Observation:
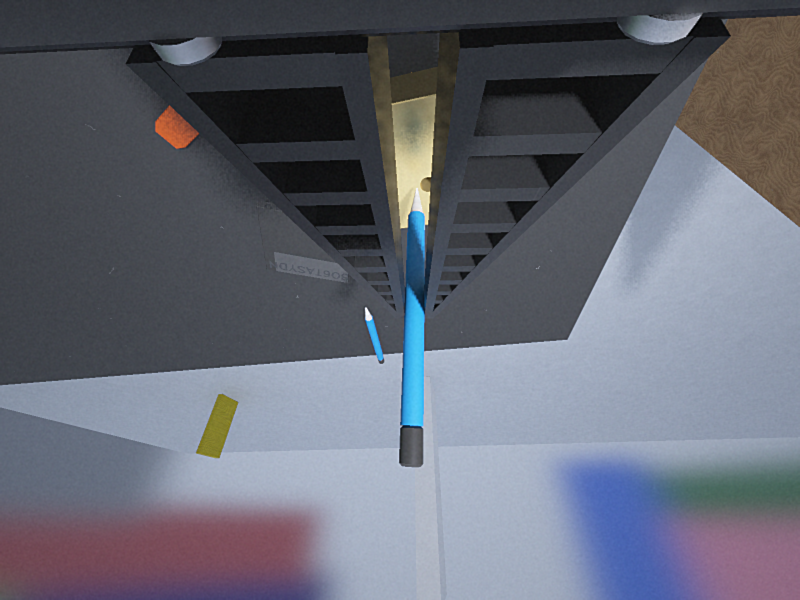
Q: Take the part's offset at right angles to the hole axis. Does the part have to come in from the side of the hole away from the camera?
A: No
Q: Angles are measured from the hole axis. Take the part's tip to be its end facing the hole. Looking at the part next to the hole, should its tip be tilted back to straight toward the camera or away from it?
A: Its tip should be tilted back away from the camera.
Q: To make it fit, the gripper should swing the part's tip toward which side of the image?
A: Left
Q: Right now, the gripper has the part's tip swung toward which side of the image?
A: Right
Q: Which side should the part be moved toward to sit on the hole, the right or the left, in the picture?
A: right
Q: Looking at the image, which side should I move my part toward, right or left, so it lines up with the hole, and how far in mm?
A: Right, 6.5 mm
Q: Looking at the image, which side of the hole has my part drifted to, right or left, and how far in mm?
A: Left, 6.5 mm
